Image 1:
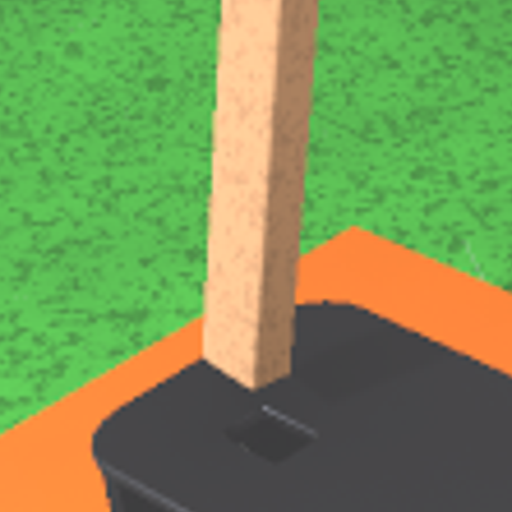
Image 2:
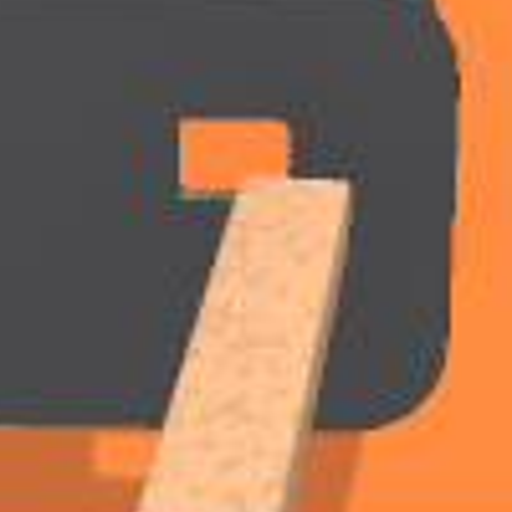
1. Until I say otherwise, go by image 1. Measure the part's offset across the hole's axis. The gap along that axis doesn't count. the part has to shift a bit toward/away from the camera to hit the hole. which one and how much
toward, 6 mm
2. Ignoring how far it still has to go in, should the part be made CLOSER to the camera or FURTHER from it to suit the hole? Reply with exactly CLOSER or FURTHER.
CLOSER
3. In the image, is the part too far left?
Yes
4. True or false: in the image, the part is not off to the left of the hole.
False
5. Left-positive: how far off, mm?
1 mm
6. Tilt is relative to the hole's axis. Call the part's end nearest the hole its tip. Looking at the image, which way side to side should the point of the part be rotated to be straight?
Right
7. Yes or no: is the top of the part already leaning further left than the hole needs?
no
